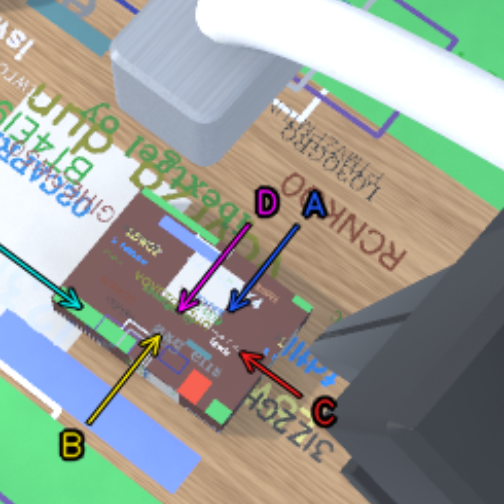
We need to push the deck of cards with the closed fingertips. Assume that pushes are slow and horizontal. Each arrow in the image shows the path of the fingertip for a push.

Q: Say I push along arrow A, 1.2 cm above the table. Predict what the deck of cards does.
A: It slides, and turns clockwise by about 20° (seen from above).
